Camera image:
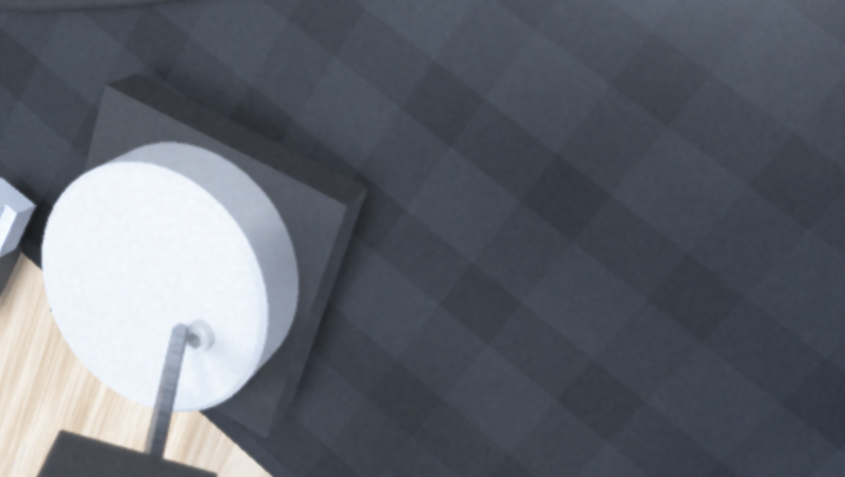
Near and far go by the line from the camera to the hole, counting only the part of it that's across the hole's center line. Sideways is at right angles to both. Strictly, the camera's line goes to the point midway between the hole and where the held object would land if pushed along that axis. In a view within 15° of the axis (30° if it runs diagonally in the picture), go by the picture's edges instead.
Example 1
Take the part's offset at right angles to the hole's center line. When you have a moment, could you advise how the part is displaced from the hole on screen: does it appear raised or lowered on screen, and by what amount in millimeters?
Raised, 3.4 mm
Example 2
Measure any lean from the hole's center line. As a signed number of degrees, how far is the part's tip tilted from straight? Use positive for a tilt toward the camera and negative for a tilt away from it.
-16°
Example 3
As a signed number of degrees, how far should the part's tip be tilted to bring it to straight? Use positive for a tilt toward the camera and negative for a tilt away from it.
+16°
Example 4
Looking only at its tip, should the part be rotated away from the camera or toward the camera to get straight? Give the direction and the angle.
Toward the camera, 16°
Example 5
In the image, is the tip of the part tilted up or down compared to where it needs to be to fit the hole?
up
